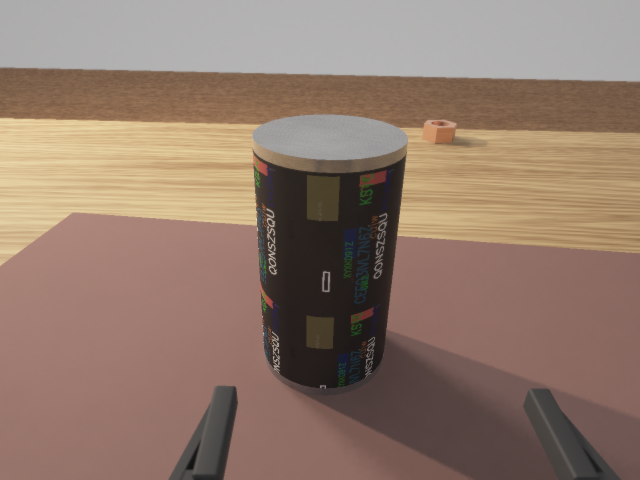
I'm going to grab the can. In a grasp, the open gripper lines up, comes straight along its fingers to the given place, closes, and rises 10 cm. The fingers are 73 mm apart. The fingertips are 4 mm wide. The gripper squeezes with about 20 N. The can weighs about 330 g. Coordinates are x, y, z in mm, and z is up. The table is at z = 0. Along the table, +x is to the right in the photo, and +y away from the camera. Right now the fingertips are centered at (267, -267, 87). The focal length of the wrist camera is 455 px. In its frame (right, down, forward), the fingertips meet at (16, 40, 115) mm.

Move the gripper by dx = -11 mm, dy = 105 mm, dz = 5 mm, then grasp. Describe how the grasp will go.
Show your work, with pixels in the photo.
Open fingertips: (248, 202) and (410, 204)
Their height above the table: 92 mm
Way in: clear.
The fingers overlap it by 28 mm from their tips.
Width at the pads: 64 mm
Once gripped, the pads press on it about 10° from head-on.
Weight: about 330 g
Center of mass: (326, 255)
The pads can hold that.
Answer: It's held firmly, and lifts cleanly.

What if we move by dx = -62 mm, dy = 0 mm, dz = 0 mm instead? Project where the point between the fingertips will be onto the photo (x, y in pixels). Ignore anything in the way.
(135, 392)

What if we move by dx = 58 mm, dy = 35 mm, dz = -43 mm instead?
(518, 405)

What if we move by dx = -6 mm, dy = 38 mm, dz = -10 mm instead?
(347, 327)

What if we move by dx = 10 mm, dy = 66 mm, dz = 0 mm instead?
(387, 259)
